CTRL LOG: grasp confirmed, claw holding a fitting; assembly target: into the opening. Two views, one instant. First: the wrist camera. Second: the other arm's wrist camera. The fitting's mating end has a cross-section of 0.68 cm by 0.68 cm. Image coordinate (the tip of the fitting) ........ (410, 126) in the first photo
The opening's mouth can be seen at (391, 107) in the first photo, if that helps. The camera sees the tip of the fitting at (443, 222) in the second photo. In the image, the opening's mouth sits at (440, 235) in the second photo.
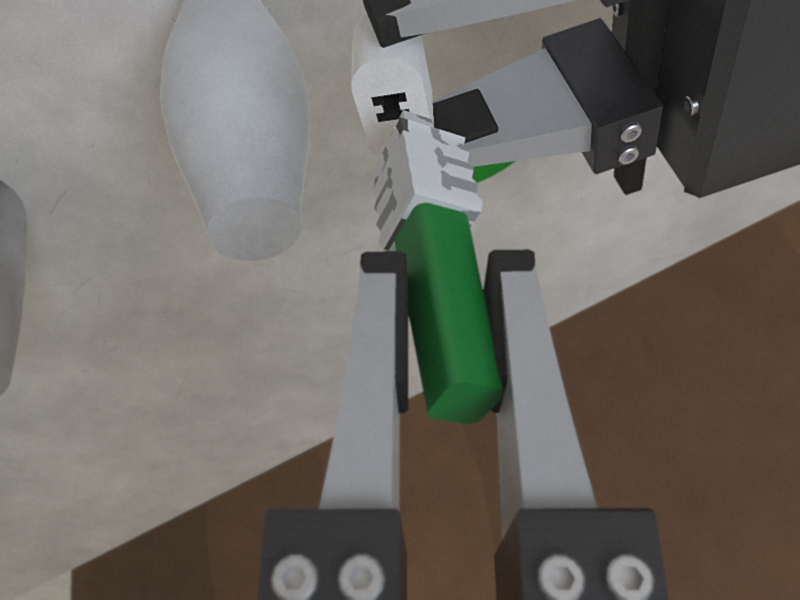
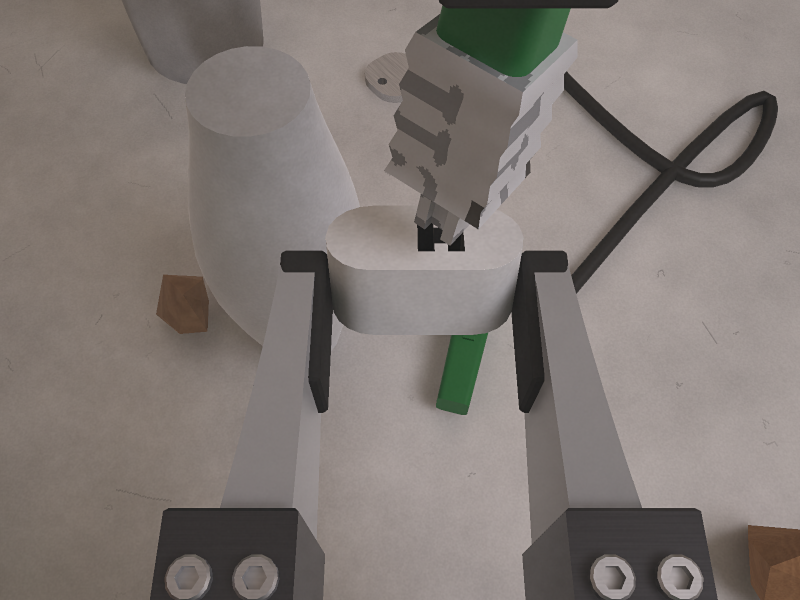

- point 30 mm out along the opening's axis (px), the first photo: (391, 213)
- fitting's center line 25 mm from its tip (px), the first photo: (425, 202)
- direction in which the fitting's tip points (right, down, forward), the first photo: [-0.11, -0.75, 0.65]
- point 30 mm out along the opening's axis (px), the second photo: (449, 70)
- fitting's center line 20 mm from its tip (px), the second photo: (472, 122)
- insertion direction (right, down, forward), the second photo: [0.00, 0.67, 0.74]
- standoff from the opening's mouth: 7 mm
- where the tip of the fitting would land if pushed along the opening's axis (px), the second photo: (442, 253)
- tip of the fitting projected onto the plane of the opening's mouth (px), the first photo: (410, 104)
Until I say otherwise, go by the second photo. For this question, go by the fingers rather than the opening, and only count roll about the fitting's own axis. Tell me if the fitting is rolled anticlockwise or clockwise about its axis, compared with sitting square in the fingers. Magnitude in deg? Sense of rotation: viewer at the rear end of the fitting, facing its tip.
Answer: 26° clockwise
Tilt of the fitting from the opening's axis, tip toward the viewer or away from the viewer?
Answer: away
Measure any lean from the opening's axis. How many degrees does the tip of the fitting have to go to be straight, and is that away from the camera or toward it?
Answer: 7°, toward the camera
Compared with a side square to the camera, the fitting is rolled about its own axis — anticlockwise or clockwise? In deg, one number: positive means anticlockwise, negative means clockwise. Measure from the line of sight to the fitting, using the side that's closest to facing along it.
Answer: -21
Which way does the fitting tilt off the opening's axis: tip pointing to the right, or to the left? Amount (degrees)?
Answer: 9° left
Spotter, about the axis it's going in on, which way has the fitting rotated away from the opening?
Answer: Clockwise
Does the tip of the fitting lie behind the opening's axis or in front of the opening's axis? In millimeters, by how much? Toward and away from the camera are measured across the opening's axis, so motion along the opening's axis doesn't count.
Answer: 4 mm in front
